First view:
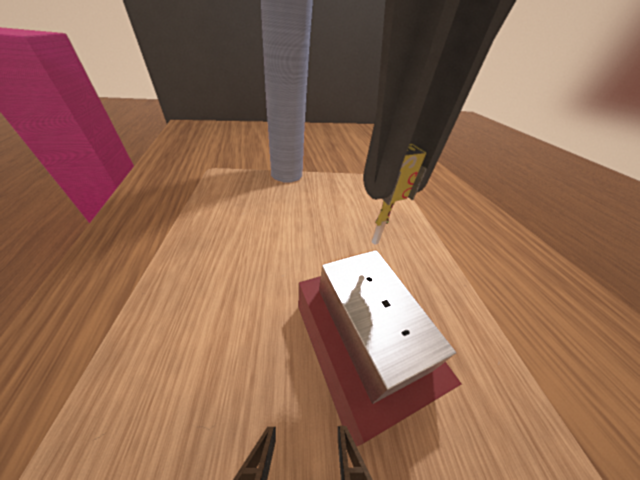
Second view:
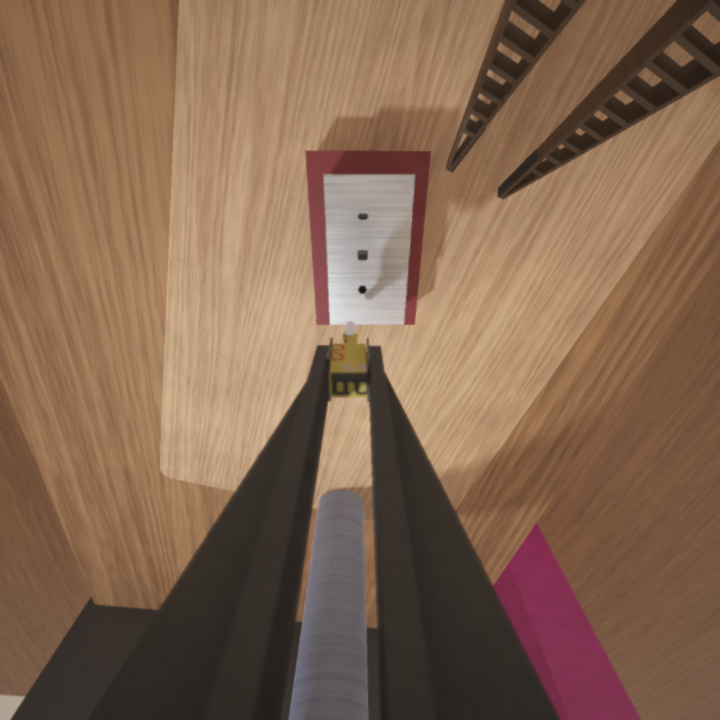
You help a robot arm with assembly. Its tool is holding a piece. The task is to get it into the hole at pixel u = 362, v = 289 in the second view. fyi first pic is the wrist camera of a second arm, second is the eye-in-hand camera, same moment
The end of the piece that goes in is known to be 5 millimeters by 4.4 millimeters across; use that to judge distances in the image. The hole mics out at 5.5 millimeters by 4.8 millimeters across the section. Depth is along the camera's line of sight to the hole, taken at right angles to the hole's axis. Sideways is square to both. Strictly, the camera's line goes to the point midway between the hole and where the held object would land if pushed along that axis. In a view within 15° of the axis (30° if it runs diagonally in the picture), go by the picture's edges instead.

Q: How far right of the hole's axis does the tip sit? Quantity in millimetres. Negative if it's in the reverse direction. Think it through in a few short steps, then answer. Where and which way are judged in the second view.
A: Tip at (350, 324), hole at (362, 289)
Gap along the axis ≈ 20.2 mm
Pushed straight in, it lands at (351, 311)
Its miss has a component of 10.6 px left
Scale that way ≈ 1.76 px/mm
Offset = 10.6 / 1.76 = 6.0 mm
Answer: -6.0
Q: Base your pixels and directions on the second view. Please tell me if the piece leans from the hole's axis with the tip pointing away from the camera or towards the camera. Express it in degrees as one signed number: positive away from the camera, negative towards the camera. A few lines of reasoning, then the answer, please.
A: Tip at (350, 324)
50 mm back along its center line: (348, 371)
If it were straight, that would be at (347, 373)
The difference has a component of 2.1 px towards the camera
At about 2.25 px/mm, that's 2.1 / 2.25 = 0.9 mm
Its tail end leans asin(0.9 / 50) = 1° that way, so its tip points away from the camera
Answer: 1
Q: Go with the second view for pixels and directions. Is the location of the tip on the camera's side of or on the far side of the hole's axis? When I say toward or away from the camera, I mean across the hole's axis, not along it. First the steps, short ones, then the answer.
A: The second view: tip at (350, 324), hole at (362, 289)
The first view: tip at (374, 242), hole at (369, 279)
Let g be the gap along the axis, d the offset away from the second view's camera, and s the offset to the right in the second view
s ≈ -6.0 mm
In the second view it looks 17.5 mm out along the axis: 0.27 g + 0.96 d + 0.06 s = 17.5
In the first view it looks 23.1 mm out along the axis: 0.64 g + 0.53 d - 0.56 s = 23.1
Solving: g = 20.1 mm, d = 12.9 mm
Answer: Far side
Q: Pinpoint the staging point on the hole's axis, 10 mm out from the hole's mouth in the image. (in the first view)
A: (373, 269)
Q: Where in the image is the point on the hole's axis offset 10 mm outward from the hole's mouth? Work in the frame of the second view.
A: (362, 295)
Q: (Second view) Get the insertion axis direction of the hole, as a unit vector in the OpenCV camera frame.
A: [0.00, -0.47, 0.88]
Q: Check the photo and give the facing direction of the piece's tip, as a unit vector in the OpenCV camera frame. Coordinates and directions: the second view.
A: [-0.01, -0.46, 0.89]
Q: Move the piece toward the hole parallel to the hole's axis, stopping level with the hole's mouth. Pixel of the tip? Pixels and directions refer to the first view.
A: (367, 262)
